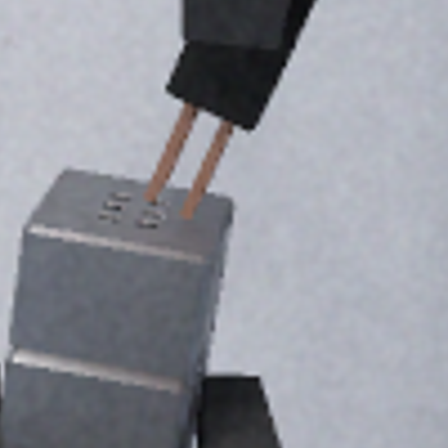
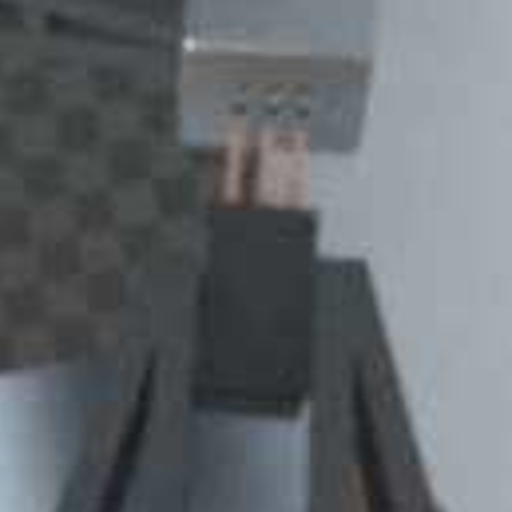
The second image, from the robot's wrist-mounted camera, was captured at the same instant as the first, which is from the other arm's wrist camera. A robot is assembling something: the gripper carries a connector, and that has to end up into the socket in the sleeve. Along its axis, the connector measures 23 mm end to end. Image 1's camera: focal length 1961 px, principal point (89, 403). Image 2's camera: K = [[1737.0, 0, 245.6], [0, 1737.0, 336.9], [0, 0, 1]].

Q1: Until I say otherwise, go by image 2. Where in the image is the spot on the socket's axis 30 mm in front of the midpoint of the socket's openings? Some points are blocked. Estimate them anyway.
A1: (261, 425)
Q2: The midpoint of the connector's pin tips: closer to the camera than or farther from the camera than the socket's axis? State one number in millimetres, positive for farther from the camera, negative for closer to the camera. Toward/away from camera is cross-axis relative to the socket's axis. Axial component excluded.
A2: +2
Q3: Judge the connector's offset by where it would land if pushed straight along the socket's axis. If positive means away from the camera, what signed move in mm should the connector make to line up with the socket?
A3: -2 mm
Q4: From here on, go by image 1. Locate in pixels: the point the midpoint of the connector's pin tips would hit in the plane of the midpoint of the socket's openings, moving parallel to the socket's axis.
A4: (170, 217)
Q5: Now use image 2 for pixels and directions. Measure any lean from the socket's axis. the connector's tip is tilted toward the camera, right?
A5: yes
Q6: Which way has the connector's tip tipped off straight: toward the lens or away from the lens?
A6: Toward the lens, by 14°.
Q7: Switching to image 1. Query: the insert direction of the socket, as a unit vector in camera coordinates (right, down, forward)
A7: [-0.13, 0.91, 0.38]
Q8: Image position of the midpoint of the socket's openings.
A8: (134, 209)
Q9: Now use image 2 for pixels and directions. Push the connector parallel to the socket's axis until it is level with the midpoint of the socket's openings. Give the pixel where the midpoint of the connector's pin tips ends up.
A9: (268, 123)
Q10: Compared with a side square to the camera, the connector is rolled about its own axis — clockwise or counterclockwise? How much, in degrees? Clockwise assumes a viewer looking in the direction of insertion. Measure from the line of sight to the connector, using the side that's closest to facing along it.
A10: Clockwise, 4 degrees
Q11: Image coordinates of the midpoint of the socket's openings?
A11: (273, 103)
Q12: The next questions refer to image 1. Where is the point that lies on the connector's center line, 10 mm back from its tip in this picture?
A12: (235, 58)
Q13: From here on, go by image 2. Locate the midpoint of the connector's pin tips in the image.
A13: (267, 136)
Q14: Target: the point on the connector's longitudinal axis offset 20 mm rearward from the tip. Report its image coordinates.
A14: (250, 371)
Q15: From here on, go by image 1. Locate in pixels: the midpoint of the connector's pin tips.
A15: (174, 197)
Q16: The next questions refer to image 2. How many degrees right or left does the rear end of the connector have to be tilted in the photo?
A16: 2° right.
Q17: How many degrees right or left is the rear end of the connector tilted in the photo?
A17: 2° left.
